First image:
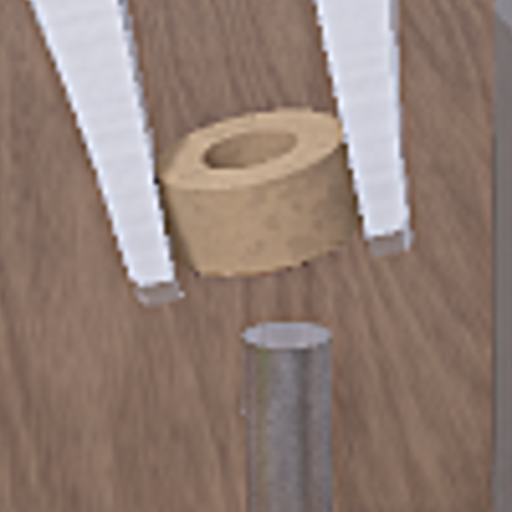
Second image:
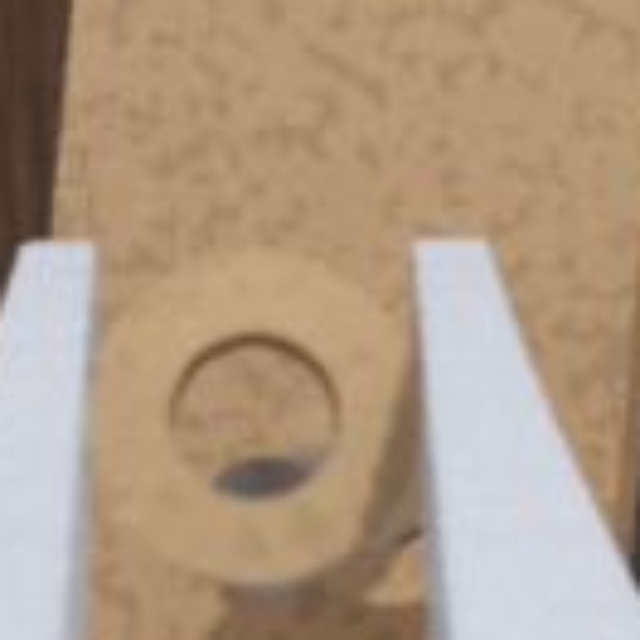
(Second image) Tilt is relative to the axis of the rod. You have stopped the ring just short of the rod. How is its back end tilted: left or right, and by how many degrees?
Right, 11°
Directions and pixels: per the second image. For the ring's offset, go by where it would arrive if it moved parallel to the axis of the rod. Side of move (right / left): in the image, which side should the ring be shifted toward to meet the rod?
Left
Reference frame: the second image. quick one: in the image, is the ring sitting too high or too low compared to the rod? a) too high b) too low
a
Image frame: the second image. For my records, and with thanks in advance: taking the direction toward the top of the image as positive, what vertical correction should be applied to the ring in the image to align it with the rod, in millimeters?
-5 mm
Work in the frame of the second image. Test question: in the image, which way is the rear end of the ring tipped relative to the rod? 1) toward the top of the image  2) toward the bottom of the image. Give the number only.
1
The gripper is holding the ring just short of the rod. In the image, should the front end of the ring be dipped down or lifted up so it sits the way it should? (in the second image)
up
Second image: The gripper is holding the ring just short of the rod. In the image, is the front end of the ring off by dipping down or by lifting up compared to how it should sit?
down
